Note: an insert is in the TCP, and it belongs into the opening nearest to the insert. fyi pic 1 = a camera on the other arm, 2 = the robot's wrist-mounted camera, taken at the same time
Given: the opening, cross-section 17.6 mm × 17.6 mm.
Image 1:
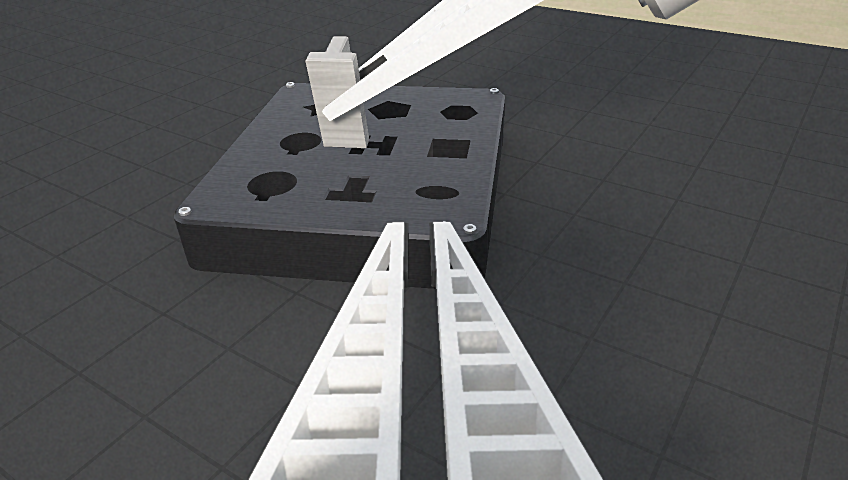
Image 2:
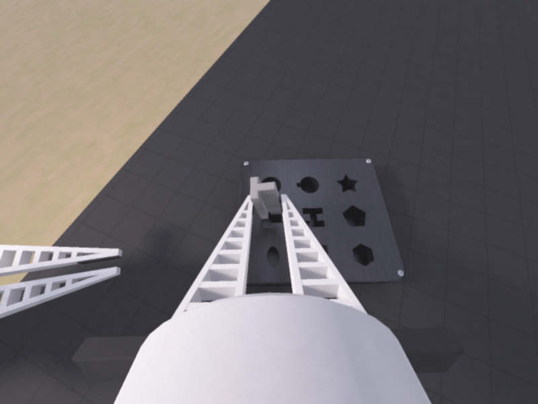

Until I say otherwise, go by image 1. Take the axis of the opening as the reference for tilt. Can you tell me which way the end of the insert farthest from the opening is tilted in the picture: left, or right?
Left
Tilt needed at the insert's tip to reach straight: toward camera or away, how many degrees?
Toward, 9°
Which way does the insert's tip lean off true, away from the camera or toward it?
Away
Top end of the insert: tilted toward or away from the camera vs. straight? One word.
toward
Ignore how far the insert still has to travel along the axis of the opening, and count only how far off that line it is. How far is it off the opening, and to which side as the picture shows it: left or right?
1.0 mm to the right
